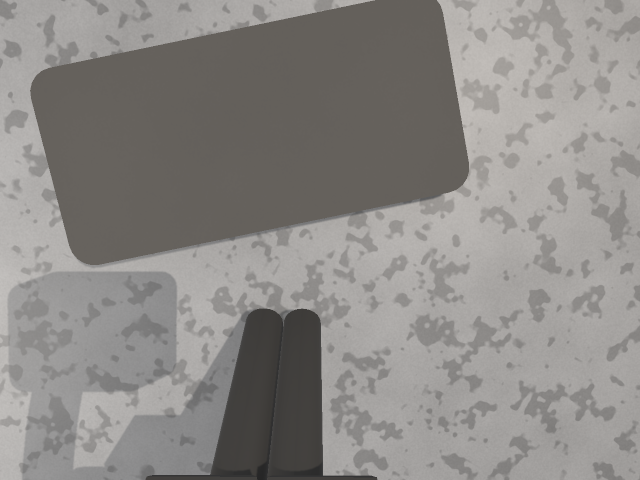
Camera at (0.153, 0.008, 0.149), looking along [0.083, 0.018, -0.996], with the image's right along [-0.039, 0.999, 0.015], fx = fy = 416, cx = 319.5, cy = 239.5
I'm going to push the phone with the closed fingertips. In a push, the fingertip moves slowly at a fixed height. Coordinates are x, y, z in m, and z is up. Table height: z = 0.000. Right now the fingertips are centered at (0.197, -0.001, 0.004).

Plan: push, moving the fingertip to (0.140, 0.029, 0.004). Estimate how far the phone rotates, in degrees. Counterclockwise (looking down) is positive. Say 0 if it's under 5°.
17

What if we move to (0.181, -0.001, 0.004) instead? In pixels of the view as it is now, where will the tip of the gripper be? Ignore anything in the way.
(285, 283)
